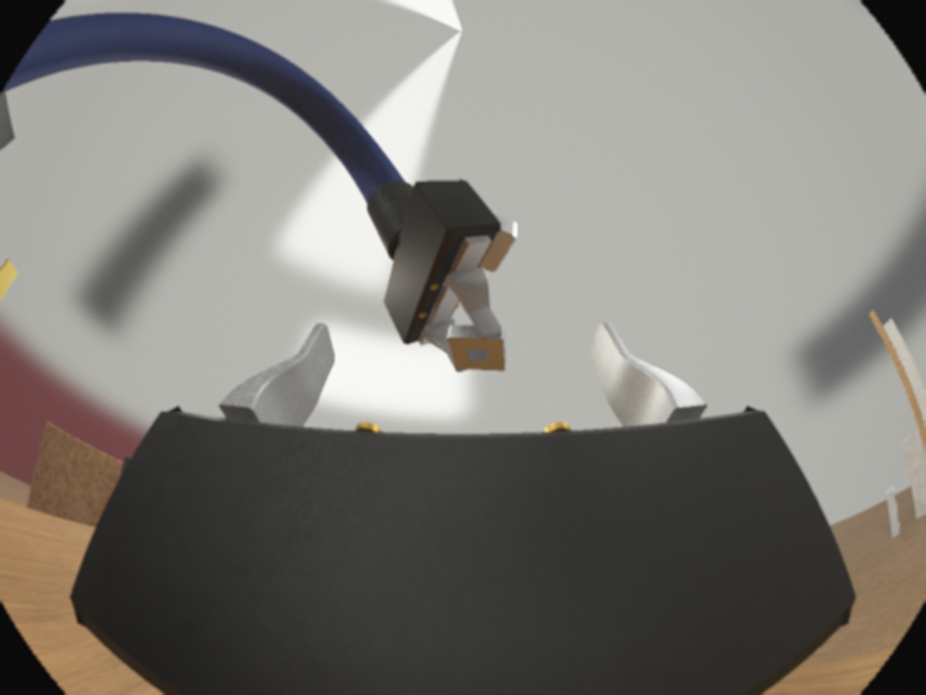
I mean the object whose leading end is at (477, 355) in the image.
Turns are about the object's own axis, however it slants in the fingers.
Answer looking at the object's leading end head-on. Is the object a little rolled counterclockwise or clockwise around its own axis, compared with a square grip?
Counterclockwise
